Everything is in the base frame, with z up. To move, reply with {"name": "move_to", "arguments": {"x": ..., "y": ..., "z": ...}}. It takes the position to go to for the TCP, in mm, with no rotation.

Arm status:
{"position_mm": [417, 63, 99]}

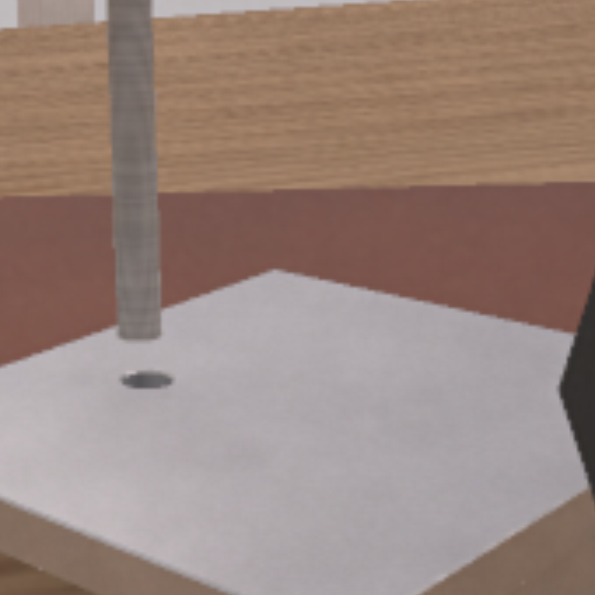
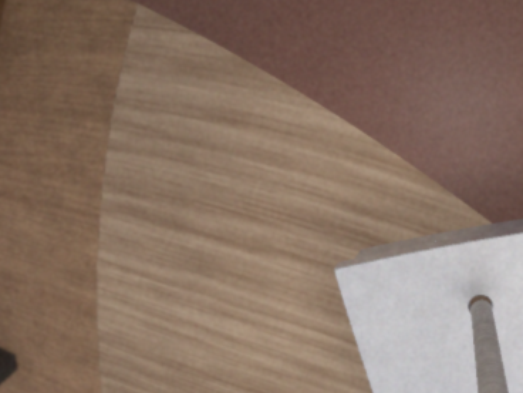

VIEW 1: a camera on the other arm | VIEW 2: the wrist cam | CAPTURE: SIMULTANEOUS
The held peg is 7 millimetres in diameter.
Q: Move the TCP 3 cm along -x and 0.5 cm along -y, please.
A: {"name": "move_to", "arguments": {"x": 387, "y": 58, "z": 99}}
